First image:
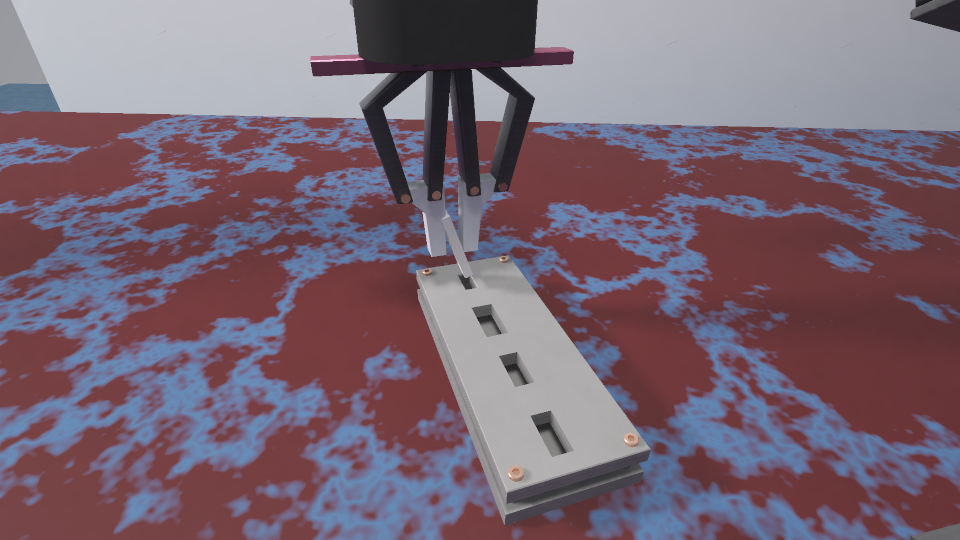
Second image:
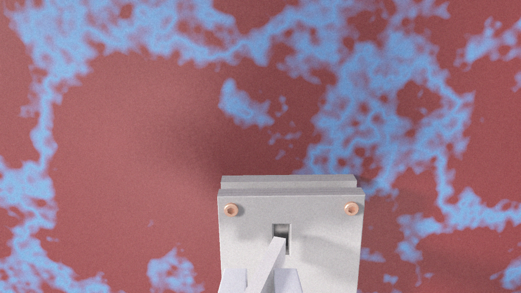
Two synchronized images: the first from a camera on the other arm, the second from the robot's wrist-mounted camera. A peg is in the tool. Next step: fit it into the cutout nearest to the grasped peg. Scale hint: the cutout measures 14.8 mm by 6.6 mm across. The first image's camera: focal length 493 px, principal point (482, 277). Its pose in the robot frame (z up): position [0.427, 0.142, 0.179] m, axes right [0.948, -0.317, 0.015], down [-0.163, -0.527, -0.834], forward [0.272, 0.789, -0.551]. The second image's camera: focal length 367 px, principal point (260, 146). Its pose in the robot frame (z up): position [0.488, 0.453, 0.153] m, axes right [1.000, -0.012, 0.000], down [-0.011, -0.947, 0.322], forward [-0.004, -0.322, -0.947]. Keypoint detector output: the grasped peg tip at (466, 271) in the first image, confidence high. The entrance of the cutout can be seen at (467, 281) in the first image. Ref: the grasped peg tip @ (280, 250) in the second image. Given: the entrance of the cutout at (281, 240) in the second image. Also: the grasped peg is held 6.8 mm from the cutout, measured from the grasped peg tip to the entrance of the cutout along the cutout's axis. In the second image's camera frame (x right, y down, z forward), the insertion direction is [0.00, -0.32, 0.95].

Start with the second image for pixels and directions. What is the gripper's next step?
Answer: Tilt the peg's back end 18° right, pivoting on its leading end. Shift the peg 1 mm right. Then push it straight in.
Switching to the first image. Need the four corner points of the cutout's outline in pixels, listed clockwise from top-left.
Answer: (458, 275), (469, 273), (477, 287), (466, 289)
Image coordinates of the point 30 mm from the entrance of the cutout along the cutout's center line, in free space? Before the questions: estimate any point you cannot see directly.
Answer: (467, 235)
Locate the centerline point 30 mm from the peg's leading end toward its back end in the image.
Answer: (448, 228)
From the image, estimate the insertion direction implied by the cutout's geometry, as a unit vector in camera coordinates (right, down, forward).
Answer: [-0.01, 0.83, 0.55]
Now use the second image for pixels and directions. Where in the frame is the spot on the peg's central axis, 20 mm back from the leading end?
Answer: (264, 282)
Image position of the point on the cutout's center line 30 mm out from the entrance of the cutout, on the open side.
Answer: (286, 290)
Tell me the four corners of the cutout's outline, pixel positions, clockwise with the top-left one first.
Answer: (273, 225), (289, 224), (289, 255), (273, 255)
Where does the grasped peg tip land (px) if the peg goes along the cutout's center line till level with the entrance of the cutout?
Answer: (279, 240)
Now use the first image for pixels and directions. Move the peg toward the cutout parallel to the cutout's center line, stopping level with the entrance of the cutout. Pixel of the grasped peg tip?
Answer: (466, 281)
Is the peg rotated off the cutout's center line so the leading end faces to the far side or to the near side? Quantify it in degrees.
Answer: far side, 5°
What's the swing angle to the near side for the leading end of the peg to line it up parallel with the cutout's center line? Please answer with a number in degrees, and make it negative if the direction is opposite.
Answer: 5
